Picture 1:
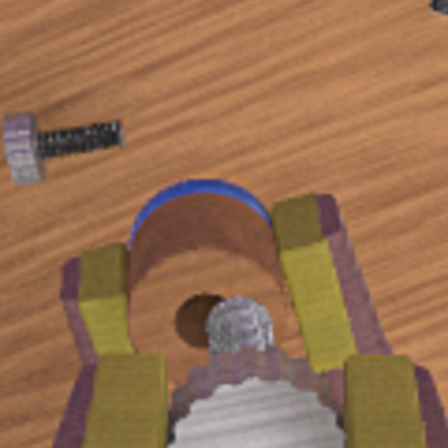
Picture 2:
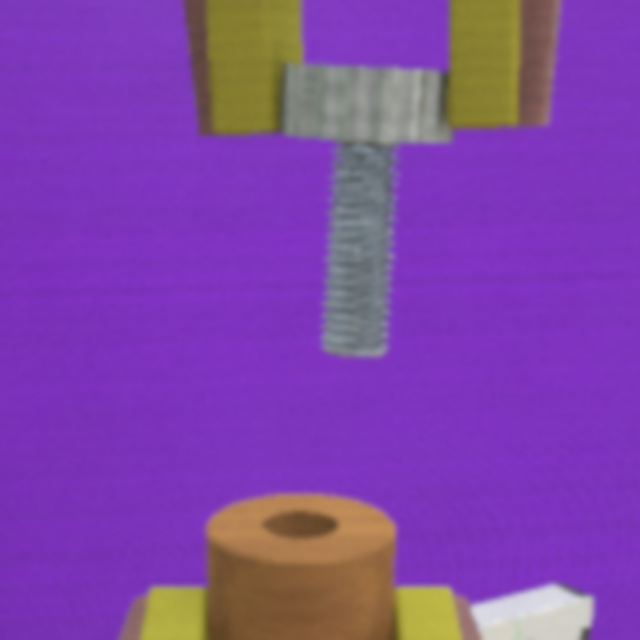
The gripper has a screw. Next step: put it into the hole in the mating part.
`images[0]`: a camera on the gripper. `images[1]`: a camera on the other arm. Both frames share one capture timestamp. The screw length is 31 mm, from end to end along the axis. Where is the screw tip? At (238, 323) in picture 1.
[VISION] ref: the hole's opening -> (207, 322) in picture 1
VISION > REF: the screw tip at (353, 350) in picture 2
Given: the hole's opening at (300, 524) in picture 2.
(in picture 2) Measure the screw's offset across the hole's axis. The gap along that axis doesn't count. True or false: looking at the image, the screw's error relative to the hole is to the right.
True
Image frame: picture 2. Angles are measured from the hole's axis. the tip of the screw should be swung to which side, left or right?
right
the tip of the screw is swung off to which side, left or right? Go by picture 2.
left
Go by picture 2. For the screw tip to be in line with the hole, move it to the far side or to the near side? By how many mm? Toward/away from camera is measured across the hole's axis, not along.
near side, 9.1 mm
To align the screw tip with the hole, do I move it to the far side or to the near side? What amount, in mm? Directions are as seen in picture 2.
near side, 9.1 mm
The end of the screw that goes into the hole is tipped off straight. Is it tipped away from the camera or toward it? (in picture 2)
toward
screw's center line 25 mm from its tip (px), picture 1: (253, 429)
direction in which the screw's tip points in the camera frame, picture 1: [-0.09, -0.49, 0.86]
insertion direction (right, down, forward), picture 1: [-0.06, -0.54, 0.84]
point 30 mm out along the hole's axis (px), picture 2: (300, 260)
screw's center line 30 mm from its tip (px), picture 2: (369, 73)
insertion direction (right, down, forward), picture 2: [0.00, 0.91, 0.41]
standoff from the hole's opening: 18.1 mm
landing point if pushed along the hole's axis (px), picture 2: (351, 498)
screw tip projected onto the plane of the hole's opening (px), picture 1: (233, 254)
